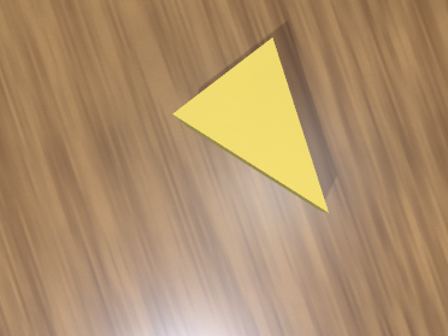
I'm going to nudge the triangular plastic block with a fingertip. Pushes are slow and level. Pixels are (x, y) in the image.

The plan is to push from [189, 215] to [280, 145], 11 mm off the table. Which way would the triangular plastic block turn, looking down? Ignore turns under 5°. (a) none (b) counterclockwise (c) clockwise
b
